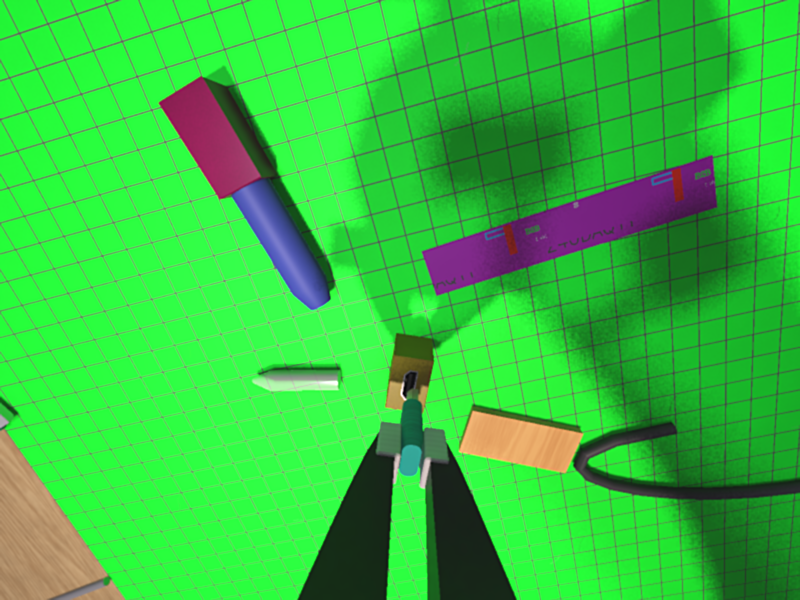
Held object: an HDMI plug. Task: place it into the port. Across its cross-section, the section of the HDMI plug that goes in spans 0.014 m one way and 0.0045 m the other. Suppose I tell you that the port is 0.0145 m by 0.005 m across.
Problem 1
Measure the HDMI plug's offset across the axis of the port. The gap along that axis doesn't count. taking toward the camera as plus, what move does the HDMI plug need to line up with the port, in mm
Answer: +3.6 mm

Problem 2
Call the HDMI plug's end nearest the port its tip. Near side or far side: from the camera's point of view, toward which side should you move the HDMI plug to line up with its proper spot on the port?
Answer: Near side

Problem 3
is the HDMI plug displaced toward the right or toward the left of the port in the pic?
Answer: toward the right

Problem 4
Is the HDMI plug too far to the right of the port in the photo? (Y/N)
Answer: Y
